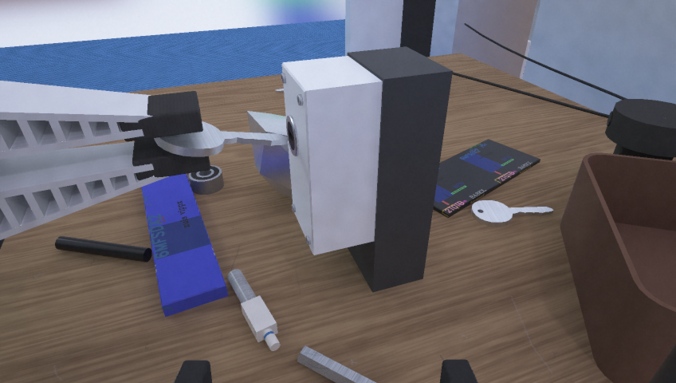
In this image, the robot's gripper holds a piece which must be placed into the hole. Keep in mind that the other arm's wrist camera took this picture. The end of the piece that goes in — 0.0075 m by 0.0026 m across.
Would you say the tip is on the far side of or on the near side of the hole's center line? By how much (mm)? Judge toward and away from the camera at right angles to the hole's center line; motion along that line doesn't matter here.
Hard to tell from this view: somewhere between 10.0 mm to the near side and 0.0 mm. A closer look or another angle would help.
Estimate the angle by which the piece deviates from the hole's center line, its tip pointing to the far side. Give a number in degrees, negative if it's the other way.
+16
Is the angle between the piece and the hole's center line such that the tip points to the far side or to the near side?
far side
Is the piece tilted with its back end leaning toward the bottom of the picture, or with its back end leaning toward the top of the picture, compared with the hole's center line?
up
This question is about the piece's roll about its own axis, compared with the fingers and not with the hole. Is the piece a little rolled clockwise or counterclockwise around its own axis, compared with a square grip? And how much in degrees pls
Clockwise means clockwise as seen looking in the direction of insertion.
Hard to tell from this view: probably between 15 degrees clockwise and 14 degrees counterclockwise. I'd look again from closer, or from another side.
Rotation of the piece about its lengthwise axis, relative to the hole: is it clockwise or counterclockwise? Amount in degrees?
Can't tell exactly from this view: somewhere between 22 degrees clockwise and 6 degrees counterclockwise. A closer look or another angle would help.
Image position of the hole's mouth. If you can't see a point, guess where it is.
(290, 135)
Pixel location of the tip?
(286, 140)
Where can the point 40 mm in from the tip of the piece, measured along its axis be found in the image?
(198, 137)
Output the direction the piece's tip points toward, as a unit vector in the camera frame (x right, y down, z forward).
[0.84, -0.03, 0.54]
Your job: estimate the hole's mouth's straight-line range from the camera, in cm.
20.0 cm
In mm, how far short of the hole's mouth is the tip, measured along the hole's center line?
2.8 mm
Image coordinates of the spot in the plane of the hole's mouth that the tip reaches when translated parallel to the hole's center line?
(292, 139)
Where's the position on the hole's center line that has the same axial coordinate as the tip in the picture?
(285, 136)
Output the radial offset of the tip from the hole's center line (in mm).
3.6 mm
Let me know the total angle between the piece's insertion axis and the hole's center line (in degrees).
19 degrees
